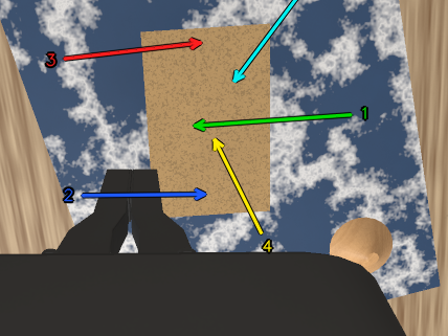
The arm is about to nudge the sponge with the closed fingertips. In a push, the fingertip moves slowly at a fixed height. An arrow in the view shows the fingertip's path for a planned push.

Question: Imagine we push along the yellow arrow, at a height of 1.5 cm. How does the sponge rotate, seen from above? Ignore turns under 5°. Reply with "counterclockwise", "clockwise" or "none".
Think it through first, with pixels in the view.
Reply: The push goes from (261, 232) to (214, 140).
In the view, it goes mostly up.
The center of mass is at (205, 122).
The push's line passes through the center of mass.
Pushing up, through the center of mass, slides it with almost no turn.
Answer: none
